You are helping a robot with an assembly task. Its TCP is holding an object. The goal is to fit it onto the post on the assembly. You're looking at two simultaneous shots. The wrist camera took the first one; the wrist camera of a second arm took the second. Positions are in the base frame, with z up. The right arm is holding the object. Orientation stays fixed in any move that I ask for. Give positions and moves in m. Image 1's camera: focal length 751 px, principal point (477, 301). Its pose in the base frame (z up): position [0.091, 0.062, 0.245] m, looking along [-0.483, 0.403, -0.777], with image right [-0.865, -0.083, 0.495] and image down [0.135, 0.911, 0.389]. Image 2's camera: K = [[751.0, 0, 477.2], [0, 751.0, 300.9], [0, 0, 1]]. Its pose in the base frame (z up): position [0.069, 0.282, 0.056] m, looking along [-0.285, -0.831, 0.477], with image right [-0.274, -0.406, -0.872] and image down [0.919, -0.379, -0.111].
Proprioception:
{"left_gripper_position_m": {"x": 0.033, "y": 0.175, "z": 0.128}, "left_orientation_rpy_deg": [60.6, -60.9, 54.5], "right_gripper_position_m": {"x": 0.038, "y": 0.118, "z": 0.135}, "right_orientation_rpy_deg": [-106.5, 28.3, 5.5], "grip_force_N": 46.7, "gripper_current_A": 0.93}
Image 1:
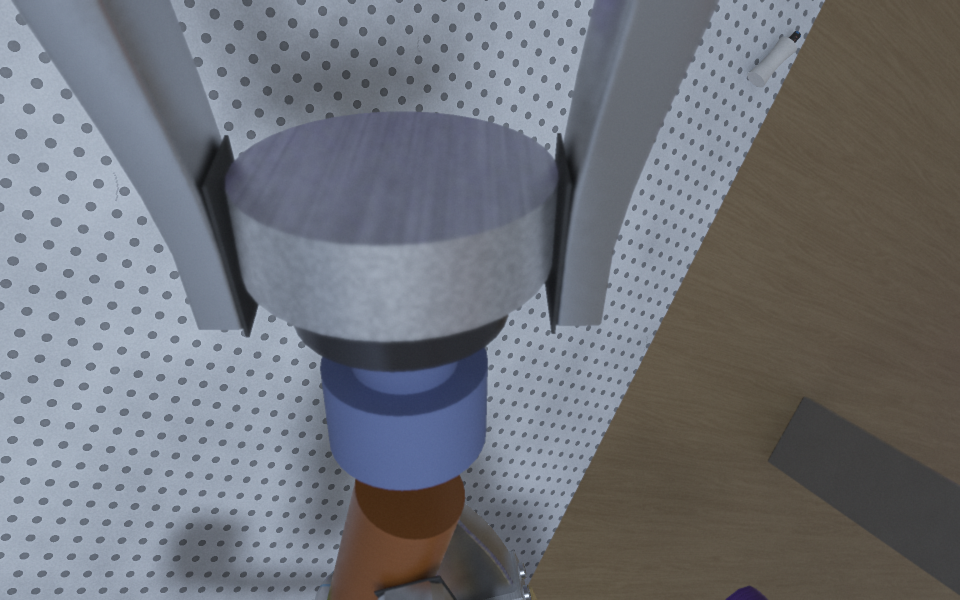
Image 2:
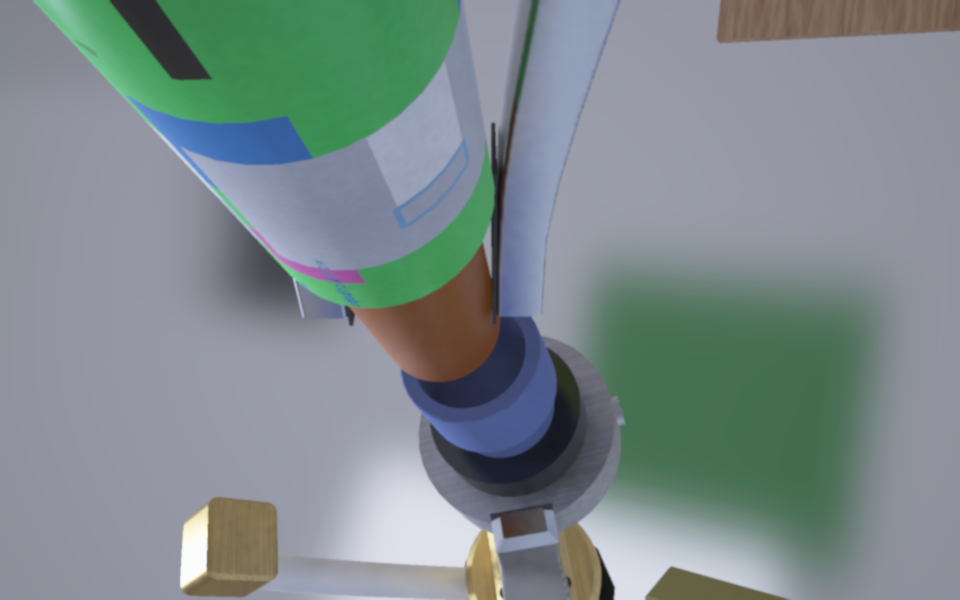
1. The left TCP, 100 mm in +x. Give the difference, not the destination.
{"x": 0.100, "y": 0.000, "z": 0.000}
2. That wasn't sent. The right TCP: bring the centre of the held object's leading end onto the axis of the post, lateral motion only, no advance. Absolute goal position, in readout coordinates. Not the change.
{"x": 0.037, "y": 0.120, "z": 0.139}
